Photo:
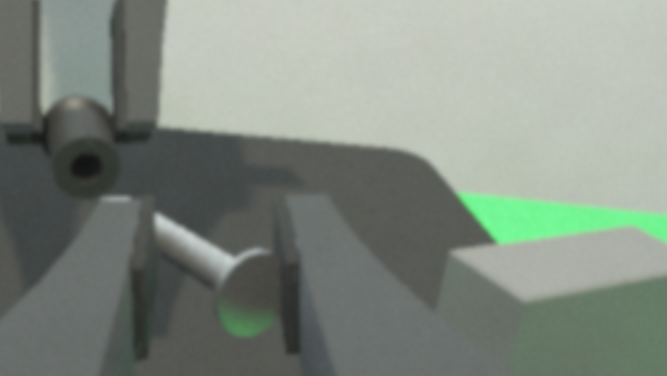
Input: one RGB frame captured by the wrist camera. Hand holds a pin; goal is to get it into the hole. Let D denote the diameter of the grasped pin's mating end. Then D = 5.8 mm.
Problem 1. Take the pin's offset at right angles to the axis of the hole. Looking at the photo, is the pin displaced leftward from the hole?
No

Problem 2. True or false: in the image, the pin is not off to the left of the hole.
True

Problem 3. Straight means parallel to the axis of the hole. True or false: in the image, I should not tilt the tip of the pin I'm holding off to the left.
True
